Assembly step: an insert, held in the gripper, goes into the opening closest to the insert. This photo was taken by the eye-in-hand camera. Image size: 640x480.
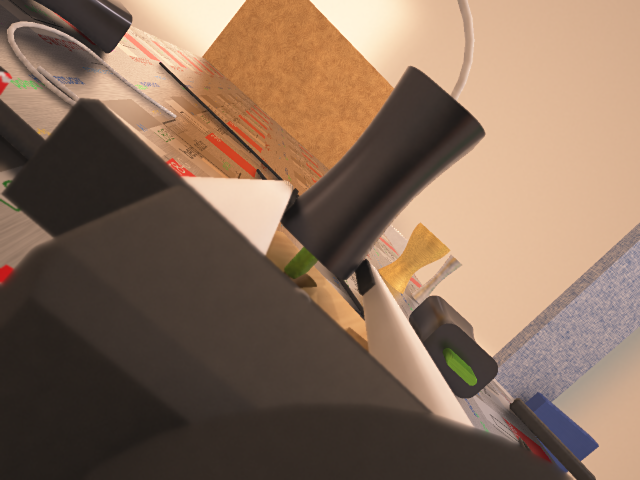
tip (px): (295, 270)
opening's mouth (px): (301, 279)
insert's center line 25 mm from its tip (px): (333, 230)
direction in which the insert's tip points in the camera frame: [-0.67, 0.72, 0.17]
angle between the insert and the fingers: 91.6°
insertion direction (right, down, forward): [-0.67, 0.72, 0.17]
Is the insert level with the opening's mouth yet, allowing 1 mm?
yes
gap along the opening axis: 0 mm
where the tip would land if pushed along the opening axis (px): (295, 271)
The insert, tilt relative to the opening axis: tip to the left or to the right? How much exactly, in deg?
0.0°
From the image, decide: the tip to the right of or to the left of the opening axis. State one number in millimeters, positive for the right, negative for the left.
-4
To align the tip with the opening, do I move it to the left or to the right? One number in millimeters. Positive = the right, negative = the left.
4
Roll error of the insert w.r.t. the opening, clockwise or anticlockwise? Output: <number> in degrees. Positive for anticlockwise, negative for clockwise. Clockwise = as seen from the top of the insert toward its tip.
11.9
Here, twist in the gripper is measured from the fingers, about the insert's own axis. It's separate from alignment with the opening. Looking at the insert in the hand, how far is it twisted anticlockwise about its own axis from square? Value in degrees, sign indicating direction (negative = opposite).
-17.2
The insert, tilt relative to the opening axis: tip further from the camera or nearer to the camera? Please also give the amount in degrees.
0.0°
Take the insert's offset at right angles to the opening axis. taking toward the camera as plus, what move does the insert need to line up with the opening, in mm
+4 mm
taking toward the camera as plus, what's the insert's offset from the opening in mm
-4 mm
